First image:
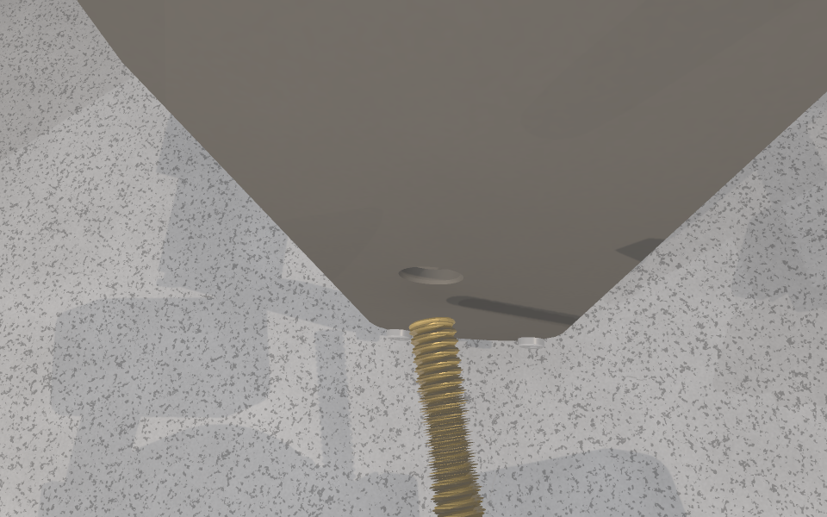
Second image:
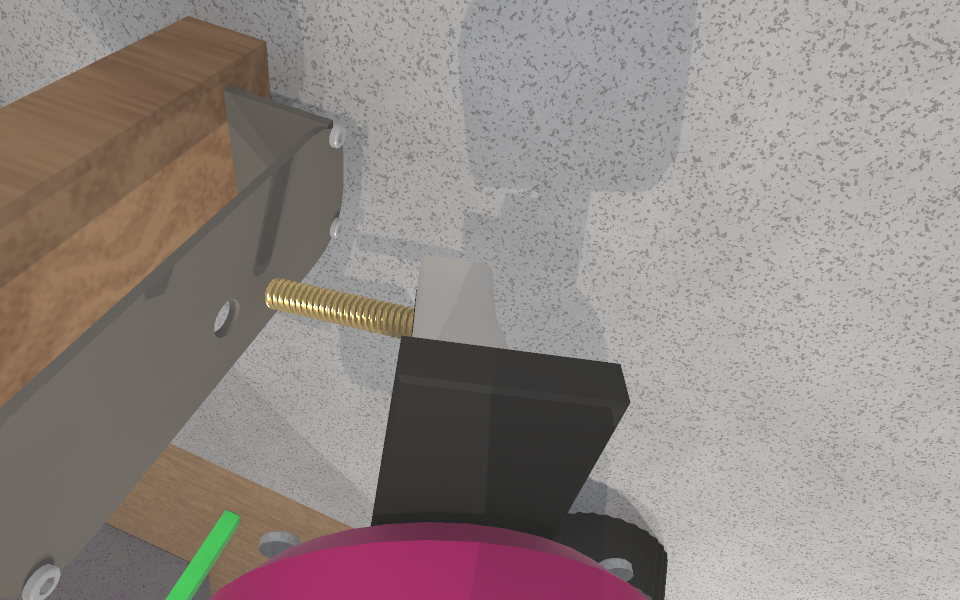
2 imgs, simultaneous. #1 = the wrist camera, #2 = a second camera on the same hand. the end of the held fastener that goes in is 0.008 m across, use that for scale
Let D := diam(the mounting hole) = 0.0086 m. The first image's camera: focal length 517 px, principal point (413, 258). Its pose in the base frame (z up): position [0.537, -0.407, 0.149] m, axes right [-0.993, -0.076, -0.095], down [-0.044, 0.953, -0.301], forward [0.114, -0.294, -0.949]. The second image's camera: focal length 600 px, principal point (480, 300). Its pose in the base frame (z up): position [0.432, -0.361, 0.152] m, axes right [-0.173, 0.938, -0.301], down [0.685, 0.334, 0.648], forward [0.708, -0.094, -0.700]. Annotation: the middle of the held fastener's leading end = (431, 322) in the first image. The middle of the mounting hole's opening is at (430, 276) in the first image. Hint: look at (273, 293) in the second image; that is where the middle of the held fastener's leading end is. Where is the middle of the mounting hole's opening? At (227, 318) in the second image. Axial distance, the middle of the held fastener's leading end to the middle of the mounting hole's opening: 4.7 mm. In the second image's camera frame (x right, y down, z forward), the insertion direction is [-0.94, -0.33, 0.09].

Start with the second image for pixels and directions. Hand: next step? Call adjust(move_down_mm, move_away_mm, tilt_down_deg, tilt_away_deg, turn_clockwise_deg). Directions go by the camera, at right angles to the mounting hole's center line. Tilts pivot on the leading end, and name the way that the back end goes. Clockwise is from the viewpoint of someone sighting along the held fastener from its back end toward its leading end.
adjust(9.4, -7.4, 6, 10, 0)
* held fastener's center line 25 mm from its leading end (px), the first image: (455, 484)
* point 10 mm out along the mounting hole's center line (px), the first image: (426, 344)
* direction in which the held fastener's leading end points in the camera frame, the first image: [-0.13, -0.93, 0.33]
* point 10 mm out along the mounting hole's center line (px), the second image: (266, 333)
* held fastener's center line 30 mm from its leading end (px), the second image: (385, 318)
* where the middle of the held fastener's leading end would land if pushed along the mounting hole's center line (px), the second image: (256, 286)
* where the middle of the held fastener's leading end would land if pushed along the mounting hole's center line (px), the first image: (433, 295)
